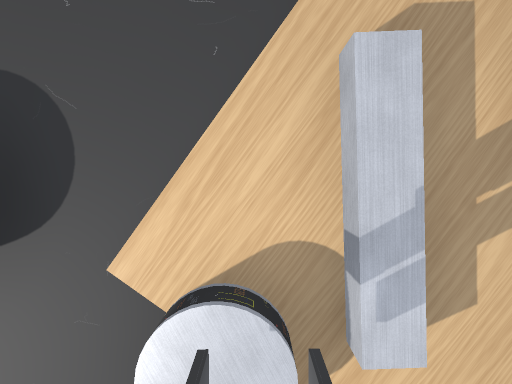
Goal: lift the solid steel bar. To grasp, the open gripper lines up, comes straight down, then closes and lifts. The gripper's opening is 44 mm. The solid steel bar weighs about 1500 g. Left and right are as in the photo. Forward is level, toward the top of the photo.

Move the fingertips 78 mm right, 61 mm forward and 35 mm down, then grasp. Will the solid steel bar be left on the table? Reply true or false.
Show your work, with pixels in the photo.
Open fingertips: [360, 224] and [442, 224]
Their height above the table: 24 mm
Way in: a finger hits the solid steel bar at [363, 246].
Answer: true

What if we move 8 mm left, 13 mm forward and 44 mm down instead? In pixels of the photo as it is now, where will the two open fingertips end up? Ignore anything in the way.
[206, 305] and [283, 304]

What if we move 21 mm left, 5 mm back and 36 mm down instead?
[181, 341] and [260, 340]
